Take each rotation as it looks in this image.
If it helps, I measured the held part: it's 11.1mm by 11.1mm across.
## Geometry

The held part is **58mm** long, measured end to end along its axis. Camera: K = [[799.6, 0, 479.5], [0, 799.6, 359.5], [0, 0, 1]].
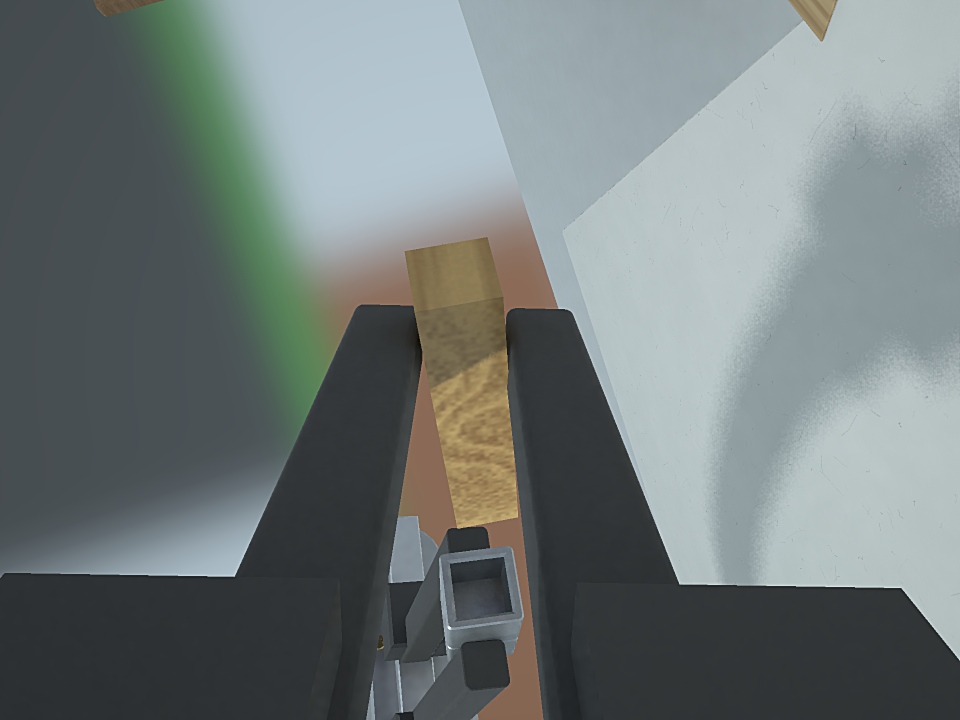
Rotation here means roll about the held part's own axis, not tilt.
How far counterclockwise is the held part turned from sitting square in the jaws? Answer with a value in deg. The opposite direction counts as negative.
10
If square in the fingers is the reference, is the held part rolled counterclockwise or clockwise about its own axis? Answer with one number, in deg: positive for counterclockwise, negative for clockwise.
10
